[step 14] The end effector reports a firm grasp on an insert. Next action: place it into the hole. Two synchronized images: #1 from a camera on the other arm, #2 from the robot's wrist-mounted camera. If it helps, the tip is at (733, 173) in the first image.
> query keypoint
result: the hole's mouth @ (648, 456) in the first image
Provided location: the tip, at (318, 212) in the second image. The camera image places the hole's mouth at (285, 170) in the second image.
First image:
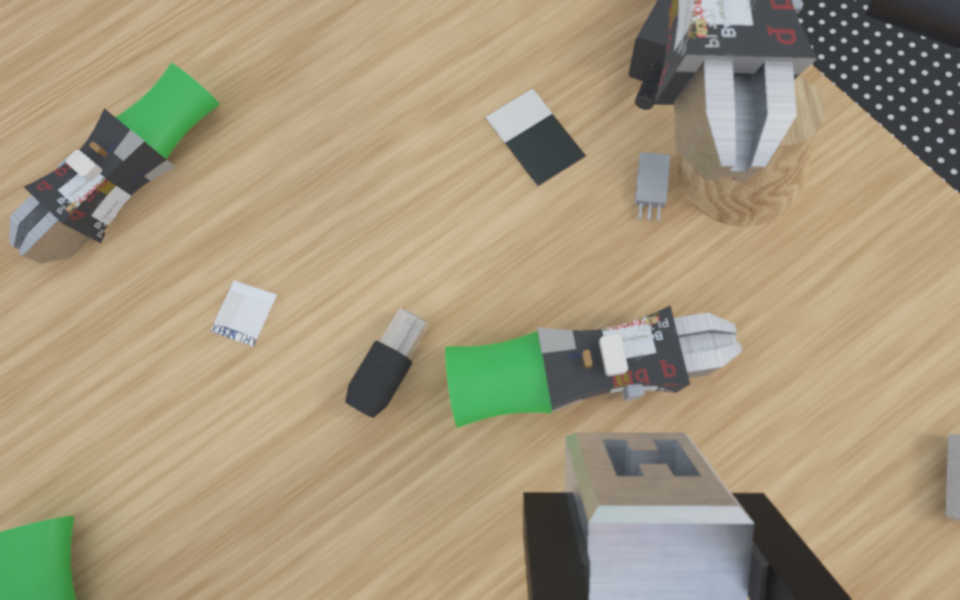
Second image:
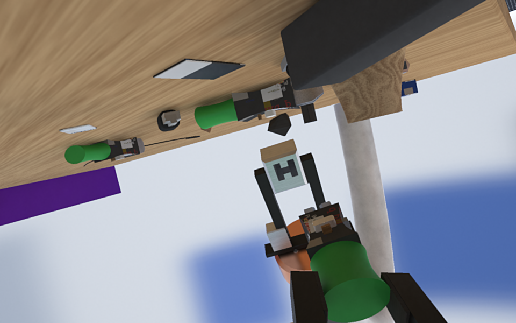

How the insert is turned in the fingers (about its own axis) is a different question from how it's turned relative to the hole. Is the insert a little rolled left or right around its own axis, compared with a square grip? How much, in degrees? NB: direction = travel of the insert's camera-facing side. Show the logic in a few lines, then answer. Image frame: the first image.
Across its tip, its midline runs from (712, 173) to (755, 174)
Square in the fingers, that would run from (711, 175) to (757, 171)
So it's rolled about 21° right
Final answer: Right, 21°

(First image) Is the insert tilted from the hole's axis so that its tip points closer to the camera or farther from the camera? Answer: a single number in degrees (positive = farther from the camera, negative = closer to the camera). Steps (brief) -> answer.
If it were straight, the insert would be seen about 90° from end-on
It's seen about 109° from end-on
Its tail end leans 109 - 90 = 19° farther from the camera, so its tip points closer to the camera
Final answer: -19

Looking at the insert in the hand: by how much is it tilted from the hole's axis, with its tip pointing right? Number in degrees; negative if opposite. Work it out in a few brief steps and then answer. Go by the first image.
Tip at (733, 173)
30 mm back along its center line: (727, 46)
If it were straight, that would be at (744, 26)
The difference has a component of 14.3 px left
At about 5.0 px/mm, that's 14.3 / 5.0 = 2.9 mm
Its tail end leans asin(2.9 / 30) = 6° that way, so its tip points right
Final answer: 6

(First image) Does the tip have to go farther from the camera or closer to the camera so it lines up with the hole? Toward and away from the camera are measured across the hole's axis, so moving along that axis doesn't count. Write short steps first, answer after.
The first image: tip at (733, 173), hole at (648, 456)
The second image: tip at (318, 212), hole at (285, 170)
Let g be the gap along the axis, d the offset away from the first image's camera, and s the offset to the right in the first image
s ≈ 14.5 mm
In the first image it looks 61.9 mm out along the axis: 0.9 g + 0.44 d - 0.02 s = 61.9
In the second image it looks 34.8 mm out along the axis: 0.56 g - 0.8 d + 0.21 s = 34.8
Solving: g = 65.9 mm, d = 6.5 mm
Final answer: Closer

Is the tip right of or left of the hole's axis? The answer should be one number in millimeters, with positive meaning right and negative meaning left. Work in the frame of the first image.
14.5

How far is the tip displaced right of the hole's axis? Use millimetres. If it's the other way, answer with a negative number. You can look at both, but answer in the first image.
14.5

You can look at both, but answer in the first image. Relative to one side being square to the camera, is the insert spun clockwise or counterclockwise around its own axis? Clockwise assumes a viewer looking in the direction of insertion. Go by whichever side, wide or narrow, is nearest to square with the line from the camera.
Counterclockwise
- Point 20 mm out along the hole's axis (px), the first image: (652, 376)
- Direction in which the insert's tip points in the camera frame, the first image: [-0.01, 0.99, -0.15]
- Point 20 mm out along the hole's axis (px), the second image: (289, 183)
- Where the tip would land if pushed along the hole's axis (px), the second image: (302, 163)
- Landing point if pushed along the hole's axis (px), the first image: (713, 453)

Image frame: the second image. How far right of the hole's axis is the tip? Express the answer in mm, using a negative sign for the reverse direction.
15.7

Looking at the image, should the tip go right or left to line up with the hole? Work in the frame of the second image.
Left
